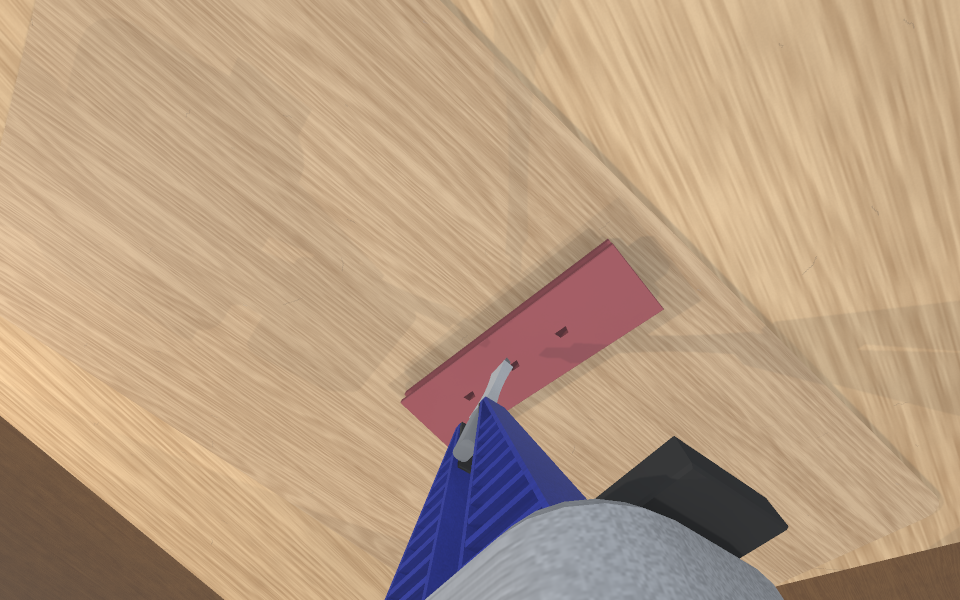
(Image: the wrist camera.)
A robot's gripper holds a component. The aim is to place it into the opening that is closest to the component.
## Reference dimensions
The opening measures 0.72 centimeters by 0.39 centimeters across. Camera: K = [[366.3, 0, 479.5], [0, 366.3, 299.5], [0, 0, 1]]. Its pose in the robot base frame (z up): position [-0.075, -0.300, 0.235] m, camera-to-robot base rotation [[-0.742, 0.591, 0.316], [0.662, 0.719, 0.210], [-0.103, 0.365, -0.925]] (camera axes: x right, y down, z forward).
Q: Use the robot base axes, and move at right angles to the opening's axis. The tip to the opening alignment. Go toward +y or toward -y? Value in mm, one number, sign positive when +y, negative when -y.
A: 9.4

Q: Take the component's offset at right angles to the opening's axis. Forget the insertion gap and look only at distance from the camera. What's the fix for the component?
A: Move it away from the camera.

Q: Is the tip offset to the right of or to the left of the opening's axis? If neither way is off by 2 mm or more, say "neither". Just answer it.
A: left

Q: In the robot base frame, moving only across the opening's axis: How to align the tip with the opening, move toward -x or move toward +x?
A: +x

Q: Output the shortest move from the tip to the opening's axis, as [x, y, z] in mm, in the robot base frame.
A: [2.7, 9.4, 0.0]

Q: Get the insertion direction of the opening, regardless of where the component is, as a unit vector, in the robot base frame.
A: [0.00, 0.00, -1.00]

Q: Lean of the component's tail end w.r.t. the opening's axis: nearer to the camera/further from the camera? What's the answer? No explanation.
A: nearer

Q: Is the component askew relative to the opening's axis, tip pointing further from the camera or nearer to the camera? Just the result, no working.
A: further

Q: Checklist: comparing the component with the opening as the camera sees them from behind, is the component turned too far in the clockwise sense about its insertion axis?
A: No

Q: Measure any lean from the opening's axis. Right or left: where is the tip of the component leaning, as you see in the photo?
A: right

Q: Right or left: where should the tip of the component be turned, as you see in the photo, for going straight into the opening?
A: left

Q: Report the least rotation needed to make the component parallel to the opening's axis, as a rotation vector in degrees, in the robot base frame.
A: [-10, -5, 0]
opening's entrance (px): (513, 366)
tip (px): (505, 362)
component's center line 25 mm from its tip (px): (494, 387)
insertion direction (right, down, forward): [0.10, -0.37, 0.93]
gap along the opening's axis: 11.6 mm
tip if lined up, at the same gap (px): (513, 377)
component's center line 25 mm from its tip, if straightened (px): (503, 391)
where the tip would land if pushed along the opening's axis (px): (506, 351)
